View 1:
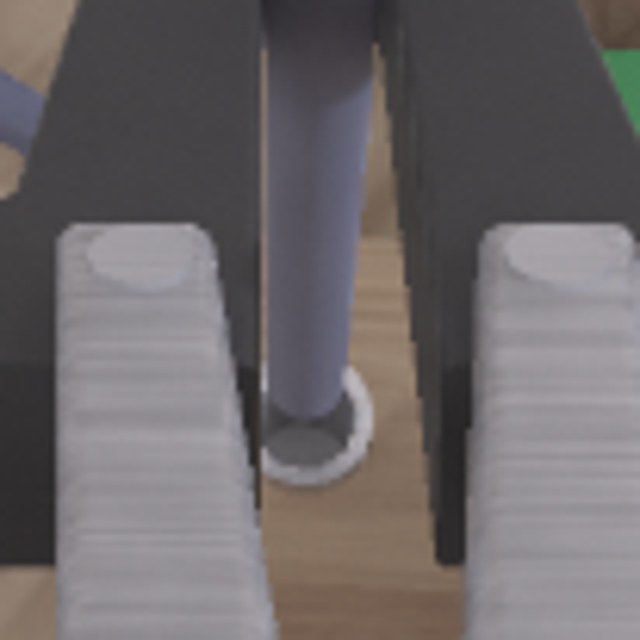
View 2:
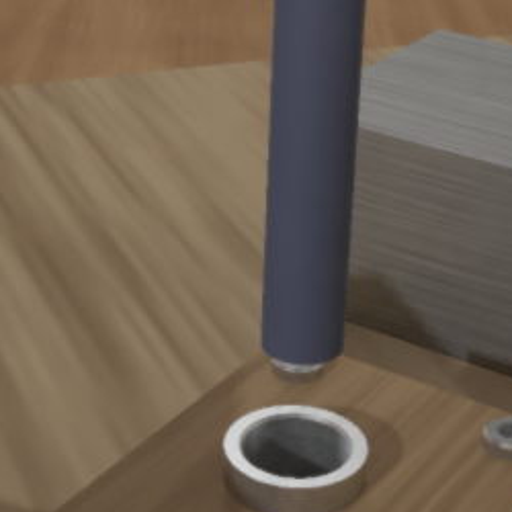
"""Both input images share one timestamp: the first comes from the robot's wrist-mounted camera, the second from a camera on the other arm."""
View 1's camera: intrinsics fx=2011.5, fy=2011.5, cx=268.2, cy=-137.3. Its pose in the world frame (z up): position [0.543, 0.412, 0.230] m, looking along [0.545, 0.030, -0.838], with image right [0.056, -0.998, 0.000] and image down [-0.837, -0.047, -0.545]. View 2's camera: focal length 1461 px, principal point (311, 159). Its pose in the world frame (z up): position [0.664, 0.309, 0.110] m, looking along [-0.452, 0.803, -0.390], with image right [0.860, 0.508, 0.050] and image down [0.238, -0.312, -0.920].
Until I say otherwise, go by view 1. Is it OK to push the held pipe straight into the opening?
Yes. It's lined up and straight, so push it straight in.
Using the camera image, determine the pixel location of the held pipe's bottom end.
(305, 379)
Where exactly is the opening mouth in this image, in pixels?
(304, 415)
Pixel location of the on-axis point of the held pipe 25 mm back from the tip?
(309, 283)
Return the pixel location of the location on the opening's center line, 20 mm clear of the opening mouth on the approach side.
(307, 347)
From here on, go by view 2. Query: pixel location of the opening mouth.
(296, 444)
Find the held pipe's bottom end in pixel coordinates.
(302, 343)
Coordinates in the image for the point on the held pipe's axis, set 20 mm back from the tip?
(312, 143)
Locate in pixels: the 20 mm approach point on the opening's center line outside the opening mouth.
(306, 257)
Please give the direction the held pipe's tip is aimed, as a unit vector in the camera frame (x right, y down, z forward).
[-0.05, 0.92, 0.39]
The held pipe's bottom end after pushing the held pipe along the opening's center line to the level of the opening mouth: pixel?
(296, 444)
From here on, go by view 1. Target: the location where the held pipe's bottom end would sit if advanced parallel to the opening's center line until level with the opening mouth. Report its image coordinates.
(303, 415)
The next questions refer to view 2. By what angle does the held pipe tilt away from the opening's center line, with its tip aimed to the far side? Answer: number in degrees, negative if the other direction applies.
0
